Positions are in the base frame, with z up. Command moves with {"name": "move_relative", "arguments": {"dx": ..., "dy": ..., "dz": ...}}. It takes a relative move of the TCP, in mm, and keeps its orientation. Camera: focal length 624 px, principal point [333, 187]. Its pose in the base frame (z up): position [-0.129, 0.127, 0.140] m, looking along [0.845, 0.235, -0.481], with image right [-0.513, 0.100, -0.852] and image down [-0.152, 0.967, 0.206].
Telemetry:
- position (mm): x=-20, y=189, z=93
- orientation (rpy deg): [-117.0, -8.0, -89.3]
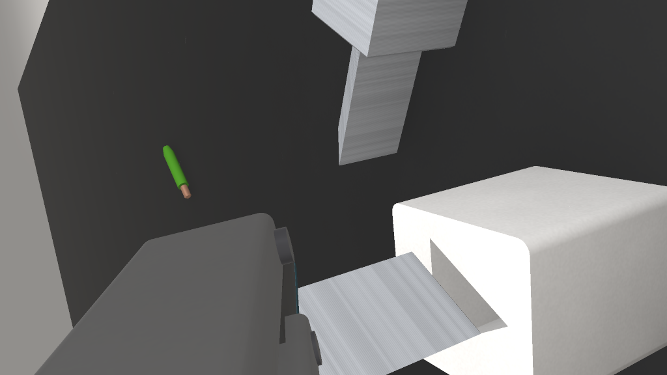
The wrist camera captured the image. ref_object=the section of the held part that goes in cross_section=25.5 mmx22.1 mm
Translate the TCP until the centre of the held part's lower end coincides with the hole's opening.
{"name": "move_relative", "arguments": {"dx": 0, "dy": 0, "dz": -6}}
